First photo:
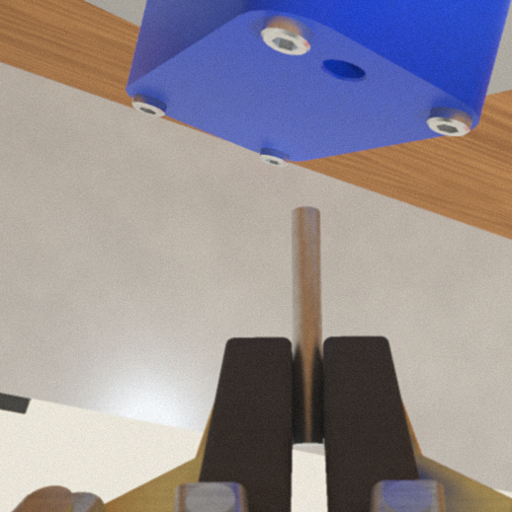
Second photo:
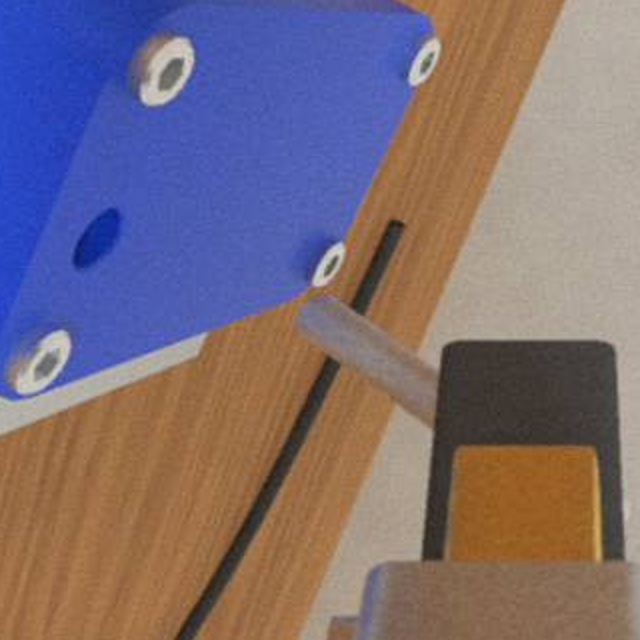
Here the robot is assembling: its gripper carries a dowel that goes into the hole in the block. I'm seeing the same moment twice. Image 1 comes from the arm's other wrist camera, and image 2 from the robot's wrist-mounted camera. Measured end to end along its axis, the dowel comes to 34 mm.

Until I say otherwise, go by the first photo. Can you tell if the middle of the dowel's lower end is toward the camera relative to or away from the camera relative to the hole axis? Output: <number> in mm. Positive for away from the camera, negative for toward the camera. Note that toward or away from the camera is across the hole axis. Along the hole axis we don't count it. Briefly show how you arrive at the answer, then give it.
The first photo: leading end at x=305, y=212, hole at x=343, y=70
The second photo: leading end at x=315, y=314, hole at x=99, y=239
Let g be the gap along the axis, d the offset away from the first photo's camera, and s the offset to the right in the first photo
s ≈ -0.2 mm
In the first photo it looks 19.7 mm out along the axis: 0.93 g + 0.36 d = 19.7
In the second photo it looks -4.4 mm across the axis (down is positive): -0.81 d - 0.59 s = -4.4
Solving: g = 19.0 mm, d = 5.6 mm
=> 5.6
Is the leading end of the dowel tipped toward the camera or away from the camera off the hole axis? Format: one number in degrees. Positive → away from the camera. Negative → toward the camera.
15
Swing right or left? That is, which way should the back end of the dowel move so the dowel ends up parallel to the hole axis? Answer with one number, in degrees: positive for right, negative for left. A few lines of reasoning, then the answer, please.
Leading end at x=305, y=212
30 mm back along its center line: x=308, y=415
If it were straight, that would be at x=255, y=410
The difference has a component of 50.1 px right
At about 6.96 px/mm, that's 50.1 / 6.96 = 7.2 mm
Its back end leans asin(7.2 / 30) = 14° that way, so its leading end points left
=> -14
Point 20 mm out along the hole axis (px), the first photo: x=307, y=213
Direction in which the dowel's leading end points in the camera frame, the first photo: [-0.01, -0.98, 0.19]
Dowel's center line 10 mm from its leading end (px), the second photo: x=392, y=369
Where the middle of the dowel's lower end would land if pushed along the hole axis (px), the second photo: x=143, y=208
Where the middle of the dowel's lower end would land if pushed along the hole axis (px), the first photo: x=338, y=85
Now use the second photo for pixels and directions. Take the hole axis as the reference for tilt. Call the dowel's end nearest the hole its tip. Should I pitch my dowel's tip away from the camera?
No.
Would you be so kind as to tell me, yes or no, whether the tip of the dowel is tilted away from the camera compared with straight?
Yes
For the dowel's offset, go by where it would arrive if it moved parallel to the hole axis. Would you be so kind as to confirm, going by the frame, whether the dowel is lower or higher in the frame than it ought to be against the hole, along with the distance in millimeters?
Higher, 4.3 mm
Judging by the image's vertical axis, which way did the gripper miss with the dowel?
Up
